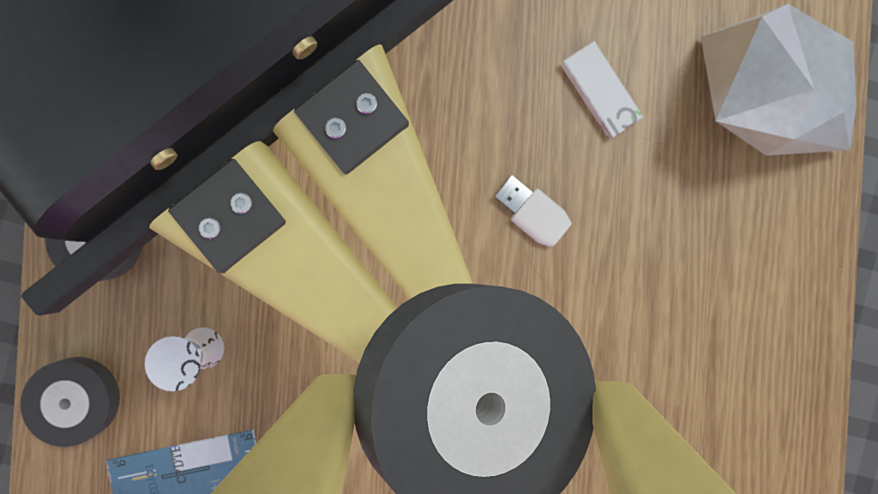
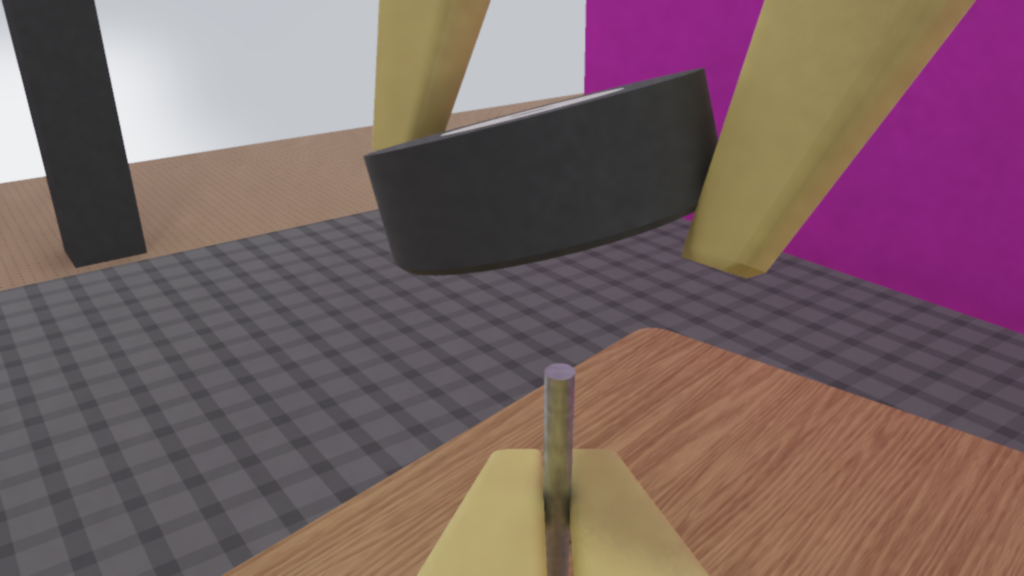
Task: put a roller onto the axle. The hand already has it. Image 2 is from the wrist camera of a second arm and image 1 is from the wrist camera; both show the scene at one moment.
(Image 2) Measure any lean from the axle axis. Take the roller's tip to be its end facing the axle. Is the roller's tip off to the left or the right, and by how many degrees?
The right, 14.7°
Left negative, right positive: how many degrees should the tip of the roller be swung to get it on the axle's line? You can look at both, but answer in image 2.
-14.7°
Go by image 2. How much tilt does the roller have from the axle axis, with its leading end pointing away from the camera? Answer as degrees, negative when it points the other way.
-12.7
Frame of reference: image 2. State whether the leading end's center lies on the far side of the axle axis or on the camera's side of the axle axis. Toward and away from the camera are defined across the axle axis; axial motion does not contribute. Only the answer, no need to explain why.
Far side
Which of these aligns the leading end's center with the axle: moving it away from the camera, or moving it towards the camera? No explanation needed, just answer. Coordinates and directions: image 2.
Towards
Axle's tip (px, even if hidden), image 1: (449, 371)
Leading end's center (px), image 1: (460, 393)
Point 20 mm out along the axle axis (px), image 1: (452, 389)
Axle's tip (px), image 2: (559, 371)
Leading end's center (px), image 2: (558, 224)
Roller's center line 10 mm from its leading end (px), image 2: (536, 131)
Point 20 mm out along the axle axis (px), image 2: (563, 207)
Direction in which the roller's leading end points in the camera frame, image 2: [0.24, 0.94, 0.22]
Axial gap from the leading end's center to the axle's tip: 17.4 mm
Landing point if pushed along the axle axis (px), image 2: (555, 363)
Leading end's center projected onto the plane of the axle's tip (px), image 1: (456, 377)
